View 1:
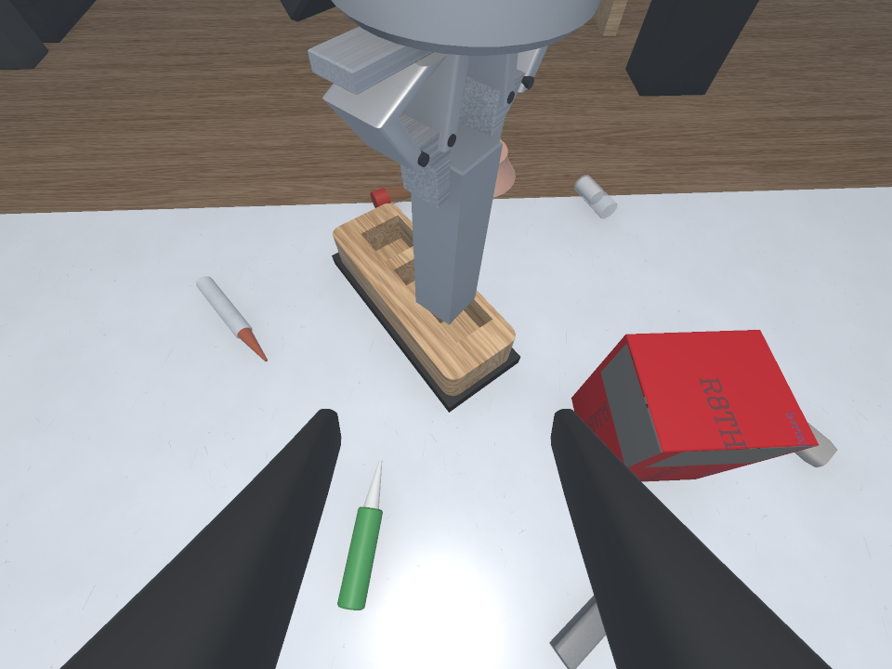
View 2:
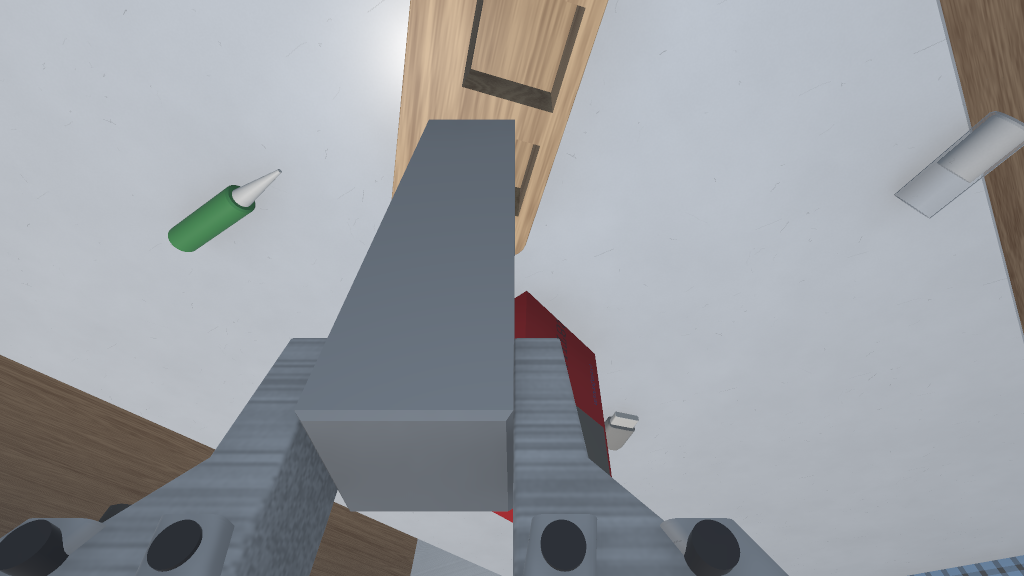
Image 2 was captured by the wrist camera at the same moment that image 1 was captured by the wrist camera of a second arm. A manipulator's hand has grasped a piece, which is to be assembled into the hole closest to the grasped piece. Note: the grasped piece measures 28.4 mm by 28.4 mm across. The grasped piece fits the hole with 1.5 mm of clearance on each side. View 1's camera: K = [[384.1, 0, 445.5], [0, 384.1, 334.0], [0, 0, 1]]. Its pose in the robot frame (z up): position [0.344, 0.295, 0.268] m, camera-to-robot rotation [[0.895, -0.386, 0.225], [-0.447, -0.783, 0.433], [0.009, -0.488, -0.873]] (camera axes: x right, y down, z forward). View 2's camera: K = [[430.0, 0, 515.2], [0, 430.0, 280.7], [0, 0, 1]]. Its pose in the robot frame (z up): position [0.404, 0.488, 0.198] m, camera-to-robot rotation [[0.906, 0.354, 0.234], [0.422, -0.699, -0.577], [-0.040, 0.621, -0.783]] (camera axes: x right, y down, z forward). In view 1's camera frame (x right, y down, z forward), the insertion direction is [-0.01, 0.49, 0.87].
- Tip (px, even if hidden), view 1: (445, 300)
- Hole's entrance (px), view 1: (461, 315)
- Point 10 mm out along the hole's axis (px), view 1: (461, 307)
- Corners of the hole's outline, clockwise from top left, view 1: (429, 311), (464, 289), (492, 319), (456, 342)
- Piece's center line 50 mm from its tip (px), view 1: (449, 248)
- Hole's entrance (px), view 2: (490, 173)
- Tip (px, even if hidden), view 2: (474, 159)
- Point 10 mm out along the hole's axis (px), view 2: (487, 184)
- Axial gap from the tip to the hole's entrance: 0.0125 m
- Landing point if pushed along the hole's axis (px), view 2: (478, 145)
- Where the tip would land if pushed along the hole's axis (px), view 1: (445, 310)
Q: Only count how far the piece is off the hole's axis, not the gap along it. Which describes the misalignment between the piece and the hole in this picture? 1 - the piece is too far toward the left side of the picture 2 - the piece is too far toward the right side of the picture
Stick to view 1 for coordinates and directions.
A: 1
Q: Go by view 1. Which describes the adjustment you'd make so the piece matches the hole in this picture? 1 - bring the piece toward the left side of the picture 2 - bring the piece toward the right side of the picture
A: 2
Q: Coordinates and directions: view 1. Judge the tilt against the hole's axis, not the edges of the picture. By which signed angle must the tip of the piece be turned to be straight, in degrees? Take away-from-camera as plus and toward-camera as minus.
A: +2°
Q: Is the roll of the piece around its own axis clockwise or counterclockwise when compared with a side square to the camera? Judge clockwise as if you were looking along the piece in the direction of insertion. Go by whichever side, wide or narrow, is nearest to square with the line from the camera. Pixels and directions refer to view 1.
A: Clockwise
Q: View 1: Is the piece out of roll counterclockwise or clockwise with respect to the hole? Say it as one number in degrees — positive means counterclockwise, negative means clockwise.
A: 15
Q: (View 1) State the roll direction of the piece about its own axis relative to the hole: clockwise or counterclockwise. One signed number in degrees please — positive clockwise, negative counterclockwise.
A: -15
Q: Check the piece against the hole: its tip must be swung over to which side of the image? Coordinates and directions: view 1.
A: Right
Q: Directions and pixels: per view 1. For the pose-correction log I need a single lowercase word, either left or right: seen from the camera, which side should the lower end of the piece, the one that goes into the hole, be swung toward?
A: right
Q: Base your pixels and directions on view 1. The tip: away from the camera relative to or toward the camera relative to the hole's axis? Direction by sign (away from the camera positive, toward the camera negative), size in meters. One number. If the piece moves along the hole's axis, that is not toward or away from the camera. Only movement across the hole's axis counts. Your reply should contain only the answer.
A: 0.0031
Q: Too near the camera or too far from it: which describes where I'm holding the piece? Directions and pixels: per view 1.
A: Too far from it.
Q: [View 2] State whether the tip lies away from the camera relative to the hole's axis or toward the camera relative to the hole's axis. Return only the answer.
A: Toward
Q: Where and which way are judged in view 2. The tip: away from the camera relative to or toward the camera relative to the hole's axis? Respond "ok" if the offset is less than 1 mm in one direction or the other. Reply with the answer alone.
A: Toward
